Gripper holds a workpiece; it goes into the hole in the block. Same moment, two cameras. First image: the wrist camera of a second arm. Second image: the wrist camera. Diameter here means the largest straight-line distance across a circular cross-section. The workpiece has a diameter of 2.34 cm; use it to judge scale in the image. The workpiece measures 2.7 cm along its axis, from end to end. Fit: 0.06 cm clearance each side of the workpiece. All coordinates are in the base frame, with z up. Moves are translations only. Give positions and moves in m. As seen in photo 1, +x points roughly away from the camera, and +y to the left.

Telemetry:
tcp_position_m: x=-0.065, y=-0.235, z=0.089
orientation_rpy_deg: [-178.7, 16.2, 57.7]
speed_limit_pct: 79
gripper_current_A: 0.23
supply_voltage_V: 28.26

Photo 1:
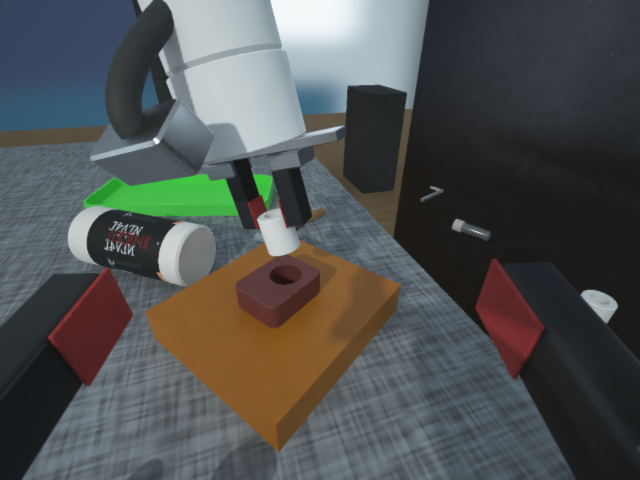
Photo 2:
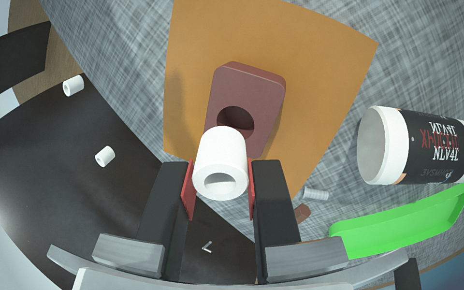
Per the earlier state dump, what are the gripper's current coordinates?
x=-0.065, y=-0.235, z=0.089

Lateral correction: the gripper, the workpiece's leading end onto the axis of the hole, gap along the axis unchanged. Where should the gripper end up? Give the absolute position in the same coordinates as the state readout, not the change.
x=-0.065, y=-0.235, z=0.089
